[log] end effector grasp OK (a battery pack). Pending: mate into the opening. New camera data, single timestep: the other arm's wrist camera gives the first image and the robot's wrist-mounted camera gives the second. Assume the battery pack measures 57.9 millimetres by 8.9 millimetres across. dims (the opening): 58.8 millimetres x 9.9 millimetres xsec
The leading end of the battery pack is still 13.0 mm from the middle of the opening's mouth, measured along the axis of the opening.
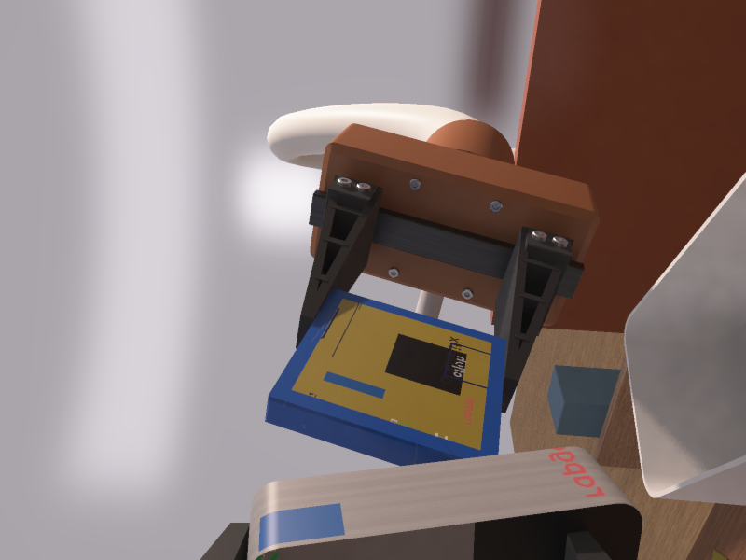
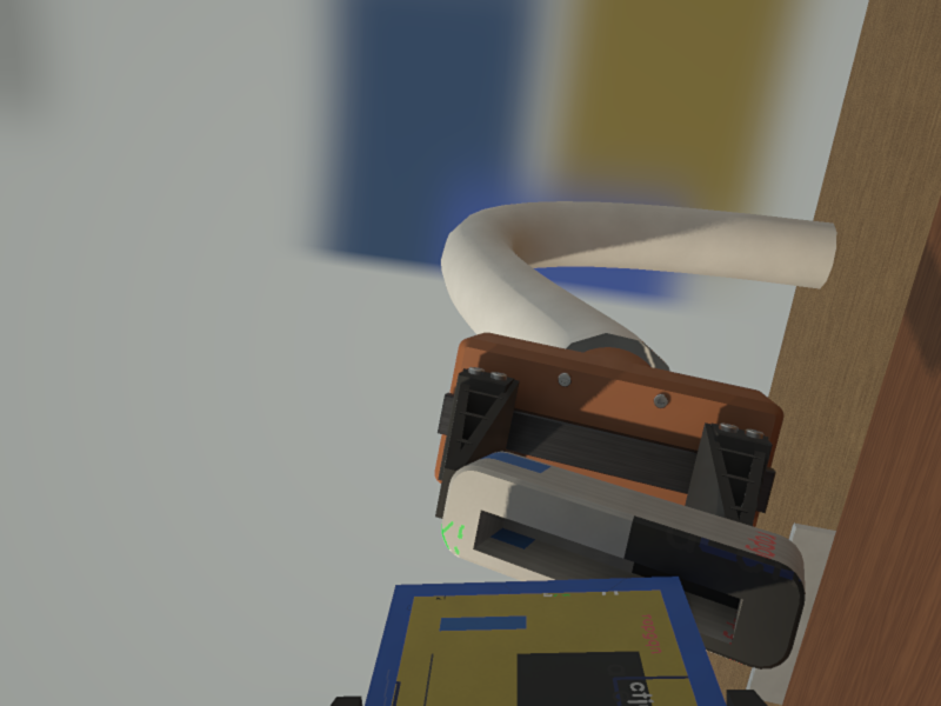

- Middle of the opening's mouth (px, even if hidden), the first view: (424,492)
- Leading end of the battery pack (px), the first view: (376,446)
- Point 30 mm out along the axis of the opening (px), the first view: (399,420)
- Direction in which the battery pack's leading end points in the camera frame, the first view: [-0.23, 0.47, -0.85]
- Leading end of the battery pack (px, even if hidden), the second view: (535,597)
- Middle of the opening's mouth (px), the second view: (597,572)
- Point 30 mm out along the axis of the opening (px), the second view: (557,625)
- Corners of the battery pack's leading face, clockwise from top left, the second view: (399,585), (674,577), (674,609), (402,616)
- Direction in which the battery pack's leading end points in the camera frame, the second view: [0.05, -0.29, 0.96]
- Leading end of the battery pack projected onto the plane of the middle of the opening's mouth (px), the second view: (554,577)
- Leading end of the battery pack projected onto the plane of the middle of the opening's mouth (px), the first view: (385,480)
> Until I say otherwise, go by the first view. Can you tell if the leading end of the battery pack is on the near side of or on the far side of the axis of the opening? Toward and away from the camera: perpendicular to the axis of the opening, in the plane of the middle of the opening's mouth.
Near side
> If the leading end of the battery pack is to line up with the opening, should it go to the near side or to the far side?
Far side
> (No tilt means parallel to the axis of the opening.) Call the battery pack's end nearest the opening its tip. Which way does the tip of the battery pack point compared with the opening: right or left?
Left
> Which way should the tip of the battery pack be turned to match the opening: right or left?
Right
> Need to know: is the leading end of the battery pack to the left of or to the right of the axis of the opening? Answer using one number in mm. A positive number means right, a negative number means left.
-7.7
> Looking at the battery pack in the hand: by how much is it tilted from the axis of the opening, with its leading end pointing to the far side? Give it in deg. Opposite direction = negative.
4
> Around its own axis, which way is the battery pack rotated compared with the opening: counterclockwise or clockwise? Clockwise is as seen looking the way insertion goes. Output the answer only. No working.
Counterclockwise
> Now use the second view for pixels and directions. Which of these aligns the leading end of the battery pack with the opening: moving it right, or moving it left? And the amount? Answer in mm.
Right, 9.8 mm
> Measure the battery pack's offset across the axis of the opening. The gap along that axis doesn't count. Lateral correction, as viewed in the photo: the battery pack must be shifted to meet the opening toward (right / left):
Right
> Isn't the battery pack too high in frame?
No
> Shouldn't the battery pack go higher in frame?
Yes
